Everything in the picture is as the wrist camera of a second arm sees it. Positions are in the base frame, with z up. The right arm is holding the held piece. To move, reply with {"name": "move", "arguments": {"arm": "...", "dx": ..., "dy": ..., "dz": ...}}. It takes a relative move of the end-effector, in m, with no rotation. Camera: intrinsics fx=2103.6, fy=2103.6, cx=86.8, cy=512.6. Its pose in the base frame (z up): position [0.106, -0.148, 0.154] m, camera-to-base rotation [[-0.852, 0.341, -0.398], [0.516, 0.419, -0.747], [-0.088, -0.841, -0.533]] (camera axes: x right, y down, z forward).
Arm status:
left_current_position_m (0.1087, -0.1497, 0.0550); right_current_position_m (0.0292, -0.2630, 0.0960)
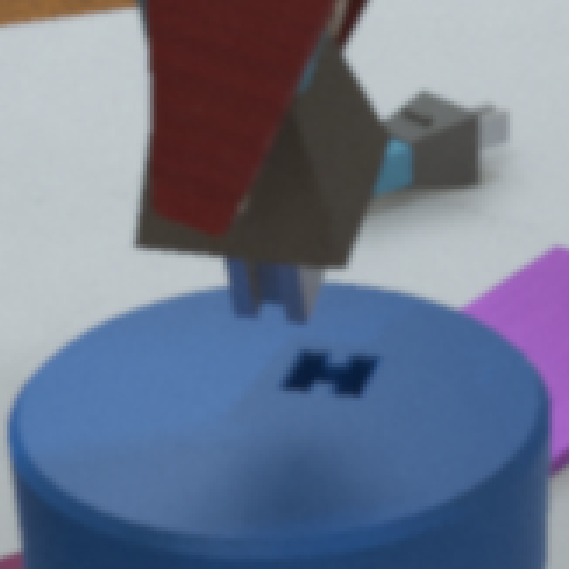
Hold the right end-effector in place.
{"name": "move", "arguments": {"arm": "right", "dx": 0.0000, "dy": 0.0000, "dz": 0.0000}}
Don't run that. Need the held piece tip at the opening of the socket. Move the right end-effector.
{"name": "move", "arguments": {"arm": "right", "dx": -0.0045, "dy": -0.0003, "dz": -0.0086}}
